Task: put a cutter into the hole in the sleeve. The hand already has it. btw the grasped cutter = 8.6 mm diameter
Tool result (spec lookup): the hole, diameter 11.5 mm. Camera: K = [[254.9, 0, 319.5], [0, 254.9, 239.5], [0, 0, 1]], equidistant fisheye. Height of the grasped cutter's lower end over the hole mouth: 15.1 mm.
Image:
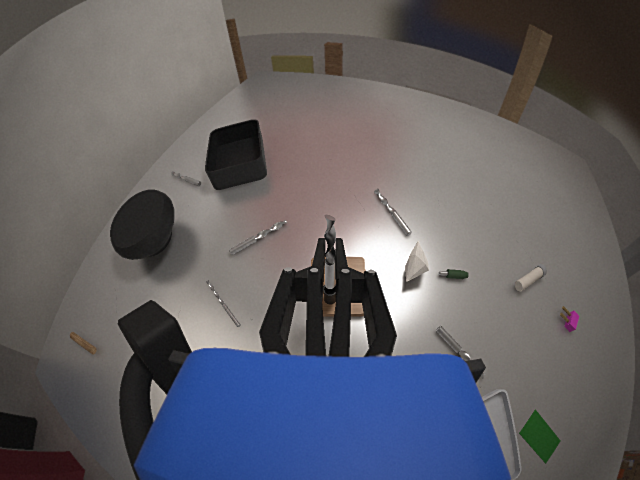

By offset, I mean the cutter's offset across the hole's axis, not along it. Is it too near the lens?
Yes
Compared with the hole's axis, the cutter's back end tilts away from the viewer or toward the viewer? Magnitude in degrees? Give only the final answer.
11° away
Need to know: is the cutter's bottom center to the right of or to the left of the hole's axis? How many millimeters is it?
0.1 mm left
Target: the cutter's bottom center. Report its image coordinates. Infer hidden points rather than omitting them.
[330, 285]
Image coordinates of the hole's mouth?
[330, 289]
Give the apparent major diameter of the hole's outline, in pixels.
12
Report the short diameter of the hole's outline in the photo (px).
11
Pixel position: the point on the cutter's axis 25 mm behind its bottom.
[330, 269]
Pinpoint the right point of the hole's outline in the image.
[336, 288]
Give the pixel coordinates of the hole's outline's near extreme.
[330, 294]
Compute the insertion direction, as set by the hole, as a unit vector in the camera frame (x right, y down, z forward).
[0.04, 0.52, 0.85]
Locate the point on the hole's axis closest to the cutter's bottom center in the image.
[330, 283]
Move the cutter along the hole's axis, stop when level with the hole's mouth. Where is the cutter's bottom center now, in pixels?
[330, 291]
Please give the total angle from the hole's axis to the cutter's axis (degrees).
11
